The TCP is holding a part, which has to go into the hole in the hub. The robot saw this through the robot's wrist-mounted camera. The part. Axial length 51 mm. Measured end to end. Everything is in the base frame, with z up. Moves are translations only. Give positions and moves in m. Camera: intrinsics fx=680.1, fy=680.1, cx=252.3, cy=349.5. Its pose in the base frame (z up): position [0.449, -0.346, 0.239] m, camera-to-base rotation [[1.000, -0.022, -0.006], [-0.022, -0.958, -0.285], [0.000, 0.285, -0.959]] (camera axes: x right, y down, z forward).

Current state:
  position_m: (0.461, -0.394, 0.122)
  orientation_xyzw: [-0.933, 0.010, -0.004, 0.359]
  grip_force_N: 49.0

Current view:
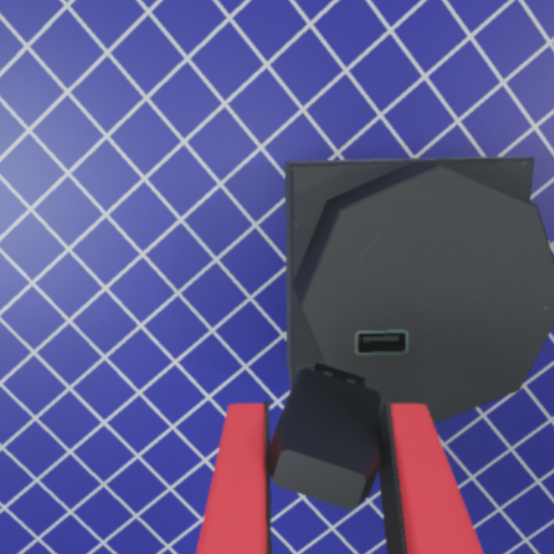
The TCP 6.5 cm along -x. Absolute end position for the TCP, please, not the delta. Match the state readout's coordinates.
(0.396, -0.394, 0.122)
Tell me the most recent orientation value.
[-0.933, 0.010, -0.004, 0.359]
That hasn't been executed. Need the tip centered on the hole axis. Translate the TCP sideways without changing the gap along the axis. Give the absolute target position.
(0.476, -0.393, 0.122)
